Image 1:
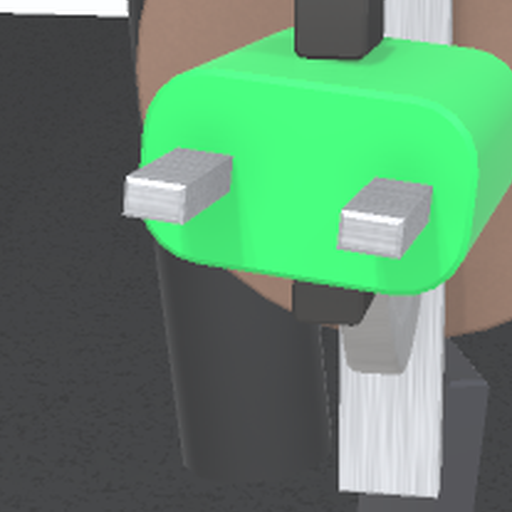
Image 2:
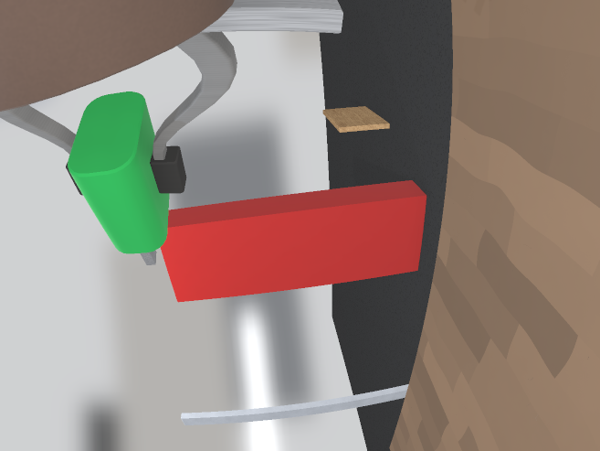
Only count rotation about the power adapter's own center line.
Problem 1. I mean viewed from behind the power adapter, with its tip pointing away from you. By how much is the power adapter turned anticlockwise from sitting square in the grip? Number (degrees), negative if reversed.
6
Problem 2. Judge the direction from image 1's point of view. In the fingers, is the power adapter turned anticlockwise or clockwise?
clockwise
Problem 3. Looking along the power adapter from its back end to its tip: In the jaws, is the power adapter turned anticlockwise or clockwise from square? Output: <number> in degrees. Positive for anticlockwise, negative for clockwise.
6
